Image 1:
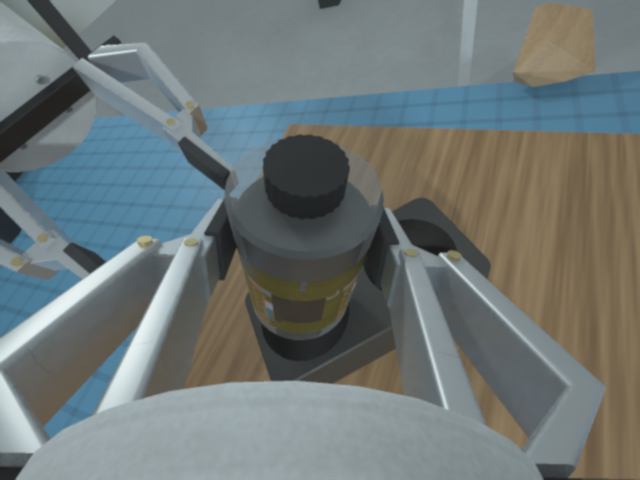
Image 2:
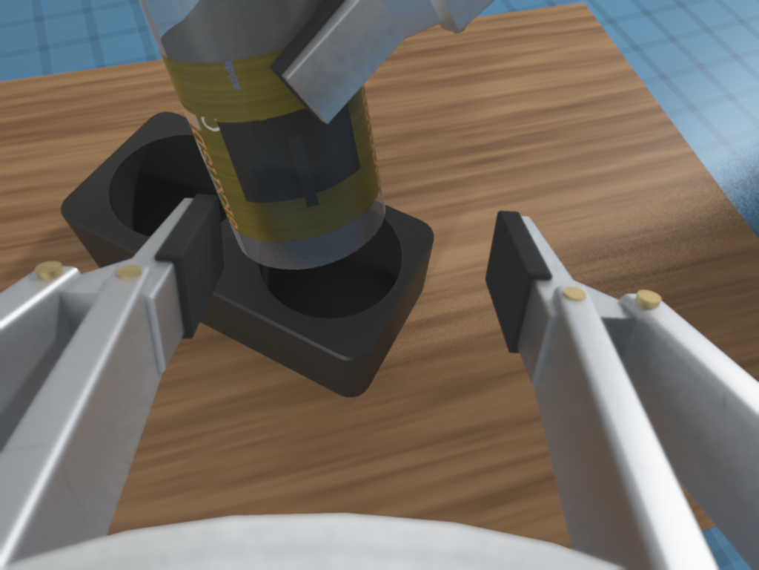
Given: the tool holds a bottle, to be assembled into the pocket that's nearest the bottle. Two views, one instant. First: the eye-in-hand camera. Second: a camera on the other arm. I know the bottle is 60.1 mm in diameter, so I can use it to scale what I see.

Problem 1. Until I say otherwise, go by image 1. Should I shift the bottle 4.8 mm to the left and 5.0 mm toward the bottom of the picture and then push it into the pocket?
No. Swing the bottle's tail end 20° to the left, pivoting on its lower end. Then make that move, and push it straight in.
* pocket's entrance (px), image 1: (303, 314)
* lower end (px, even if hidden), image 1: (300, 293)
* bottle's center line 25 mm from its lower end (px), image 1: (301, 274)
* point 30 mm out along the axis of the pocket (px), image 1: (288, 296)
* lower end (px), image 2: (312, 222)
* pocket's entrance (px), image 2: (330, 254)
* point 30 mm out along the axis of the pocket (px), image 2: (328, 211)
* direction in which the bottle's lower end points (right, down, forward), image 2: [0.15, 0.72, 0.68]
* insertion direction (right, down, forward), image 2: [-0.05, 0.51, 0.86]
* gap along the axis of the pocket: 21.9 mm
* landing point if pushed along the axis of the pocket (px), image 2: (315, 253)
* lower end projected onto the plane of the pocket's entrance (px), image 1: (310, 306)

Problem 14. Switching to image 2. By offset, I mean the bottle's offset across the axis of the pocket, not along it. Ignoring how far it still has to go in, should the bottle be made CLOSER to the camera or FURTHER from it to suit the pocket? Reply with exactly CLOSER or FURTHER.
CLOSER
